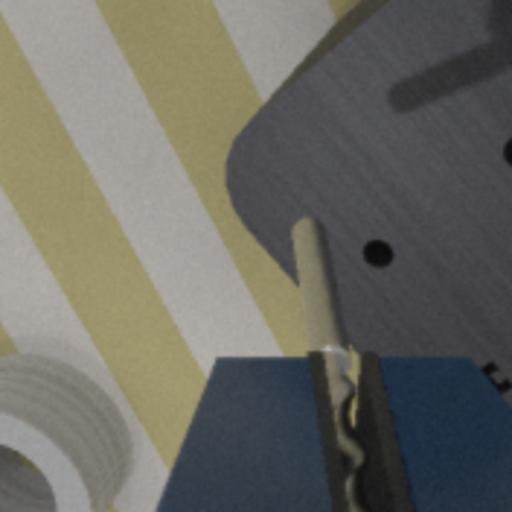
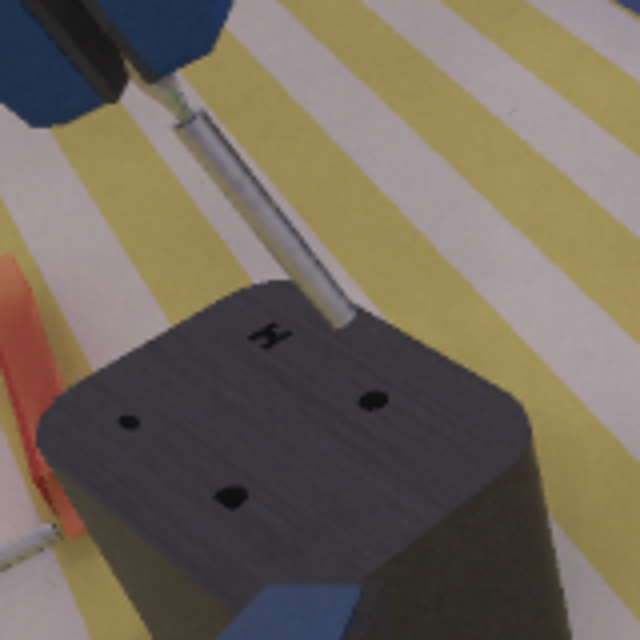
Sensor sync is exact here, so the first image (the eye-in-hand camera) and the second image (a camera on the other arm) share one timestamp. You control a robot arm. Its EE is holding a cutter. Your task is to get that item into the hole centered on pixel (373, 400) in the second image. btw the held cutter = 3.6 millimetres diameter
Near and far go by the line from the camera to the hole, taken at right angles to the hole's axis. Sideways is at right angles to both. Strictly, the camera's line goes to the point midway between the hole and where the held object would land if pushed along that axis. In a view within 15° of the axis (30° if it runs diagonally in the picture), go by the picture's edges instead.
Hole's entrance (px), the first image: (378, 253)
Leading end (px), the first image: (308, 231)
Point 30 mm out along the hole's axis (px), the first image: (317, 376)
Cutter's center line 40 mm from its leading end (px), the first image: (349, 463)
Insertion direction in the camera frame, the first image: [0.34, -0.49, 0.81]
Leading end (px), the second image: (344, 319)
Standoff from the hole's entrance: 22 mm
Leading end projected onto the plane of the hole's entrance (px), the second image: (391, 467)
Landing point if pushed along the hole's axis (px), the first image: (357, 154)

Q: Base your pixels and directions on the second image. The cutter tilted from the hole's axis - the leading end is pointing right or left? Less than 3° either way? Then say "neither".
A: Right

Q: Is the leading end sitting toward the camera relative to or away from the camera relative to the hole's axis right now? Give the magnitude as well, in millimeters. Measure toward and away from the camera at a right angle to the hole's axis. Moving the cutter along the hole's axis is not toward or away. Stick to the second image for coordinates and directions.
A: Toward, 13 mm
